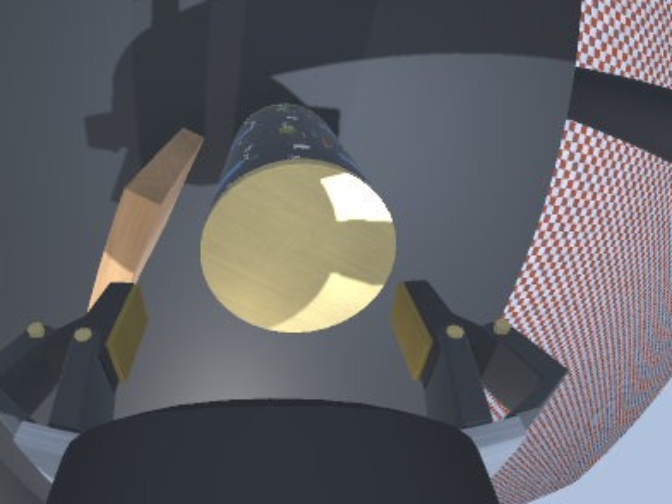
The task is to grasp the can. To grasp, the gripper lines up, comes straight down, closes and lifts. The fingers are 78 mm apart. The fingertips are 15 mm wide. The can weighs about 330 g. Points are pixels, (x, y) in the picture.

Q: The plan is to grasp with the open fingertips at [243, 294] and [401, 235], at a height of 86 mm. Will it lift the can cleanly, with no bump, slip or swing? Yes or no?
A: No
